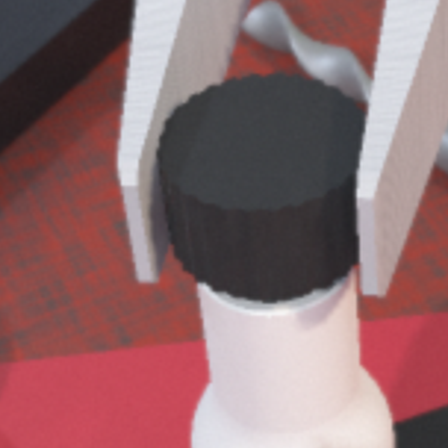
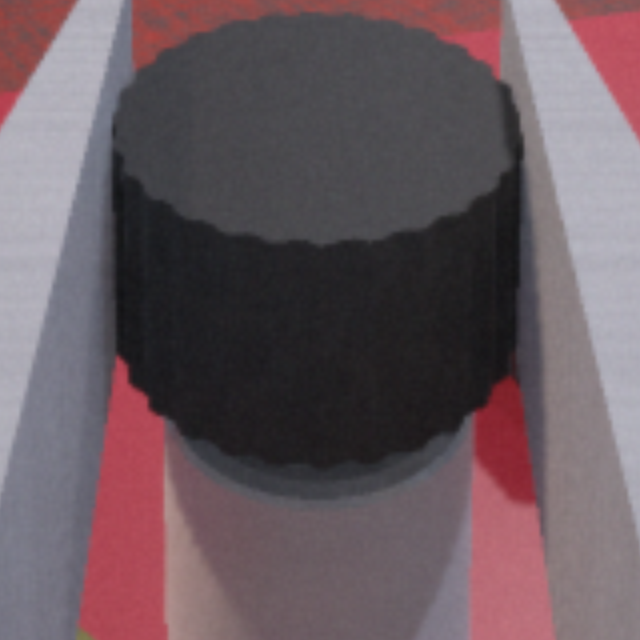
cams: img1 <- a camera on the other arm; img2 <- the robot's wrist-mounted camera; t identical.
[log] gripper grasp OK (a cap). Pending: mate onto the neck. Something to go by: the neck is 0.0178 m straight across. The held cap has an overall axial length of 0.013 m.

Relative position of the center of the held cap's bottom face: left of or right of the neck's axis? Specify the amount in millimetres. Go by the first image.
Right, 0.2 mm

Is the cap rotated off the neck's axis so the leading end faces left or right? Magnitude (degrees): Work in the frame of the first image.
0 degrees
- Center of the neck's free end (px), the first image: [274, 256]
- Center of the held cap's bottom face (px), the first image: [272, 228]
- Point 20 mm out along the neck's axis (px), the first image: [260, 118]
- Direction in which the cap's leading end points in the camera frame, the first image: [0.06, 0.75, 0.65]
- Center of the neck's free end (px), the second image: [318, 386]
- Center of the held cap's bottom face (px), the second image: [316, 319]
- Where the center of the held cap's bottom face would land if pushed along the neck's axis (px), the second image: [315, 386]
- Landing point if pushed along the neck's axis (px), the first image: [275, 256]
